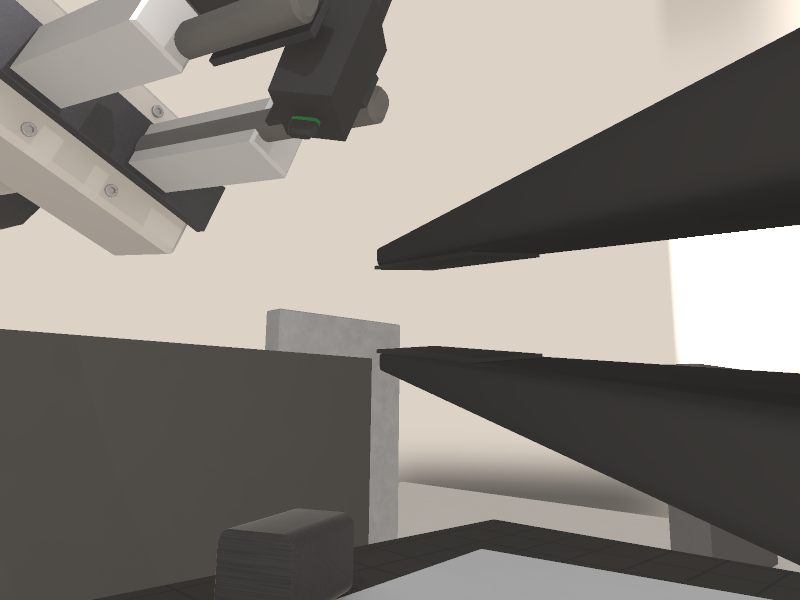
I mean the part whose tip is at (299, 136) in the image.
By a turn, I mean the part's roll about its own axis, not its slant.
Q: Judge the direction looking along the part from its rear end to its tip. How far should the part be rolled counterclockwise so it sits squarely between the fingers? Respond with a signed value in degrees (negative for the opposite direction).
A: -22
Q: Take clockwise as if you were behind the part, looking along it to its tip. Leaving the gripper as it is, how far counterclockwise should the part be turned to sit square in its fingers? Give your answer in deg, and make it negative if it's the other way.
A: -22
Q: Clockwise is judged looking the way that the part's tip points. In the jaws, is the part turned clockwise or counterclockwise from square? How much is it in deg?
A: Counterclockwise, 22 deg
